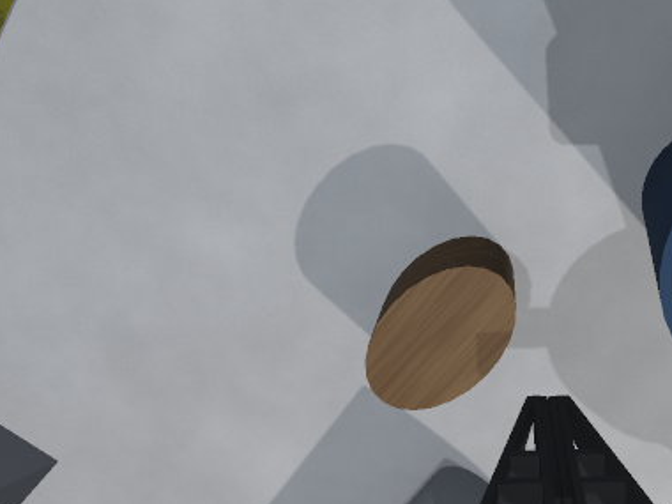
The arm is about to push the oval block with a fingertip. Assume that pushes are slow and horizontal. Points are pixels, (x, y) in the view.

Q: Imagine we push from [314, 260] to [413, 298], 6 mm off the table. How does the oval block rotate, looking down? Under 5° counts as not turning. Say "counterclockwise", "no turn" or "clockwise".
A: no turn
